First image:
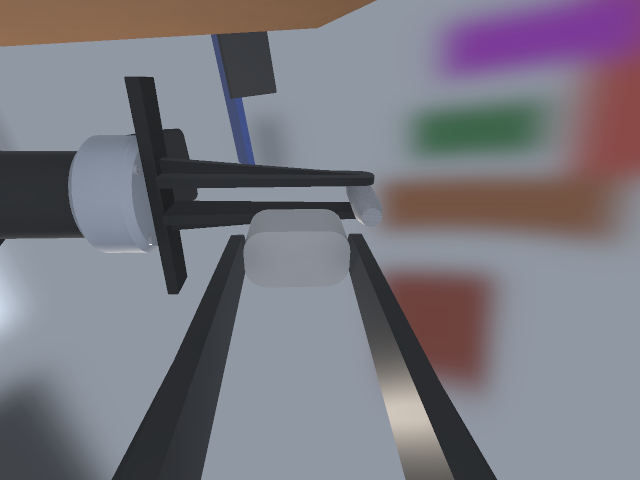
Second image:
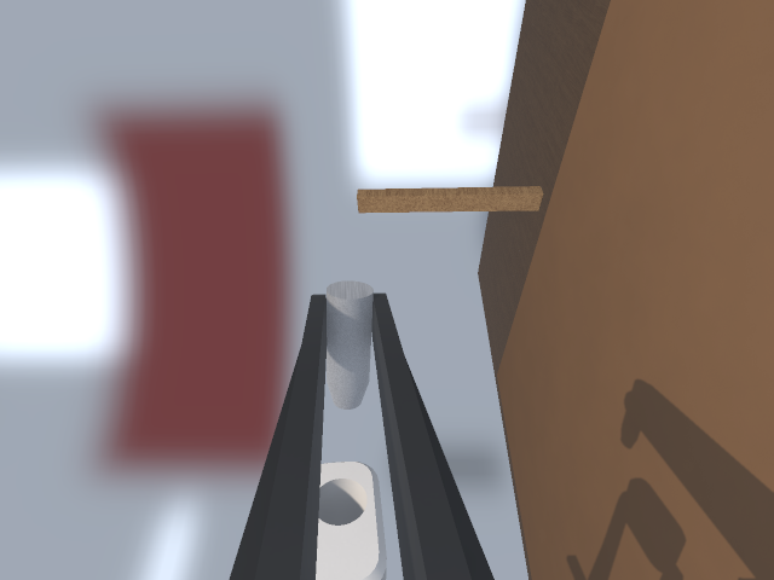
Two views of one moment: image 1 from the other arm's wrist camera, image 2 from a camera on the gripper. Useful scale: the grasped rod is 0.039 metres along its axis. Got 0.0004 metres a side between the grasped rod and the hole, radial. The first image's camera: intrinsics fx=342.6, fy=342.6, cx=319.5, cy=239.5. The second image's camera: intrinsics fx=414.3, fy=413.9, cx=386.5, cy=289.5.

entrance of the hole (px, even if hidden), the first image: (306, 232)
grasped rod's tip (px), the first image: (371, 217)
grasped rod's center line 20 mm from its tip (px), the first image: (364, 201)
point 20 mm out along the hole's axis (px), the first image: (304, 214)
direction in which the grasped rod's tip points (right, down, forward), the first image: [0.06, 0.46, -0.88]
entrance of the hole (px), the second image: (340, 500)
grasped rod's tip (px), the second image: (347, 400)
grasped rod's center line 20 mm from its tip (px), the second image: (348, 347)
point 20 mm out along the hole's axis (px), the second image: (338, 444)
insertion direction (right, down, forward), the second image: [-0.02, 0.91, 0.41]
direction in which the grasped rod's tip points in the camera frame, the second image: [-0.05, 0.92, 0.39]
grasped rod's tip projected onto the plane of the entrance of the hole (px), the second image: (348, 422)
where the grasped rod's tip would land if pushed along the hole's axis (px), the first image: (376, 225)
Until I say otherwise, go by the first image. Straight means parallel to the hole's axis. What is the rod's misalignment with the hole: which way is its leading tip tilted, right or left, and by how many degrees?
Left, 2 degrees
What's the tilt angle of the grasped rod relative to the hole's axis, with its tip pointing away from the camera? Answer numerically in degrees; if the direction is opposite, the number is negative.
2
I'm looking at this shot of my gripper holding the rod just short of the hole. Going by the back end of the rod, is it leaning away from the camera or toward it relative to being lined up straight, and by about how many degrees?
Toward the camera, 2°
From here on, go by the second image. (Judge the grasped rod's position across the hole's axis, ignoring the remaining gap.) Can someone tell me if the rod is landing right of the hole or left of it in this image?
It's landing right of it.
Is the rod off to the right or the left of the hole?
It's off to the right.
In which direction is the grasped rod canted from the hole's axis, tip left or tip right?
left
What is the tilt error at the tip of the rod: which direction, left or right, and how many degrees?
Left, 2°
